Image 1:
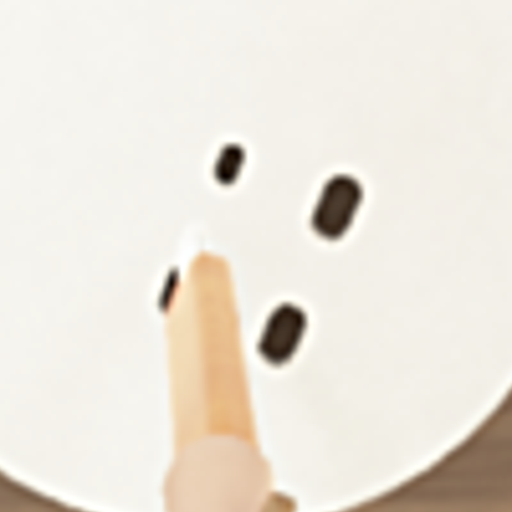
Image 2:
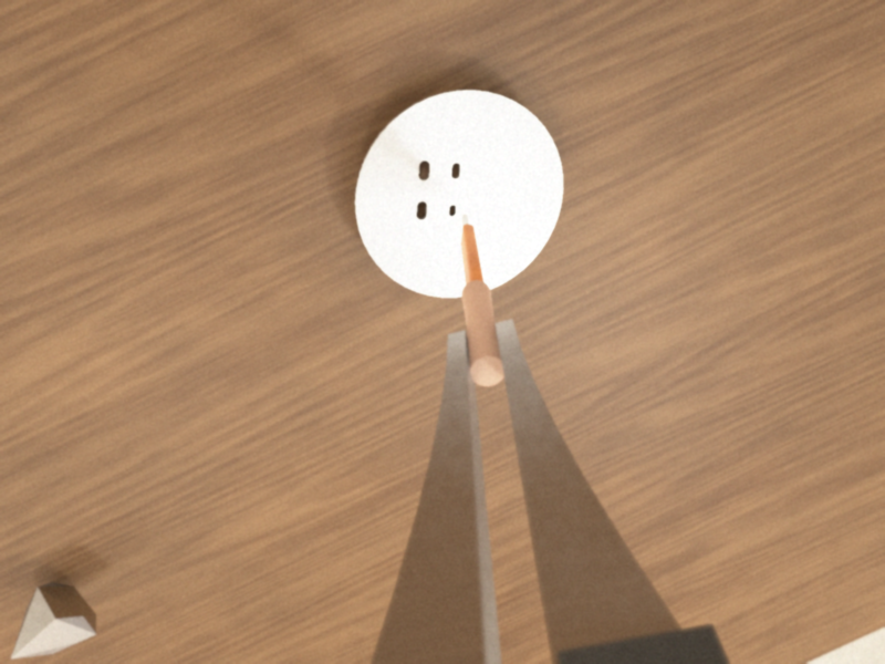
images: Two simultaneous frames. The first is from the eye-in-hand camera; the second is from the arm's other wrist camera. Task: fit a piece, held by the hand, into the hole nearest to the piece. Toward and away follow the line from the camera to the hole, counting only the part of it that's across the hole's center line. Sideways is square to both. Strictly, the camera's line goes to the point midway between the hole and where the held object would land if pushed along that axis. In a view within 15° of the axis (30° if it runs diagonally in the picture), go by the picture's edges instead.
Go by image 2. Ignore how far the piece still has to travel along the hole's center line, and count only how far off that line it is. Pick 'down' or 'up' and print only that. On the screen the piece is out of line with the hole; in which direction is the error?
up
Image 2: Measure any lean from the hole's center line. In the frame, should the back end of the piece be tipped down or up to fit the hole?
up
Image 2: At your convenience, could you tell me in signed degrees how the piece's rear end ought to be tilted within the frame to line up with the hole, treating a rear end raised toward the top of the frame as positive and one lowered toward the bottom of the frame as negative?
+2°
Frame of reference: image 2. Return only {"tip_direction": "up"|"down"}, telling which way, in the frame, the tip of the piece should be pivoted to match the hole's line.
{"tip_direction": "down"}
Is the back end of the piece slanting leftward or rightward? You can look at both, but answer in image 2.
It slants leftward.
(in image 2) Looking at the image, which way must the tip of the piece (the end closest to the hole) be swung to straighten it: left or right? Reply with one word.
left
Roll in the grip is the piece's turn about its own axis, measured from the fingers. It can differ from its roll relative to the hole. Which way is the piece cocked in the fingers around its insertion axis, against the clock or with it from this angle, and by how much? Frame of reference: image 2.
With the clock, 20°
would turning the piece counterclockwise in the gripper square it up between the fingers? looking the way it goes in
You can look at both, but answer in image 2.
yes
